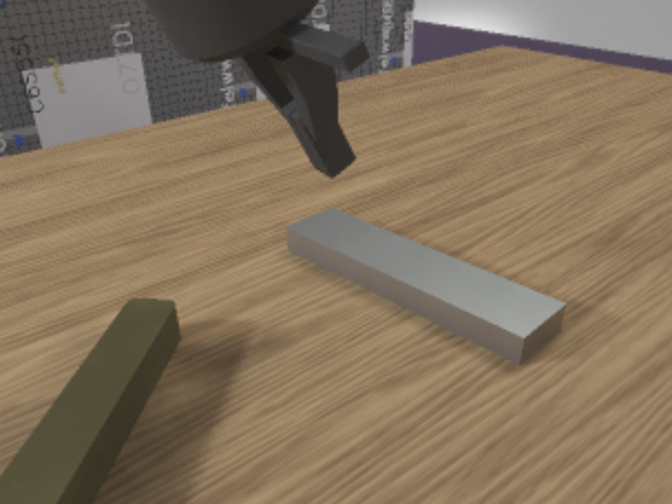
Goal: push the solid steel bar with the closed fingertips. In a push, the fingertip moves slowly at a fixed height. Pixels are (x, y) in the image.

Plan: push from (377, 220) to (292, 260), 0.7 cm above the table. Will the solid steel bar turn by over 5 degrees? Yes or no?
Yes
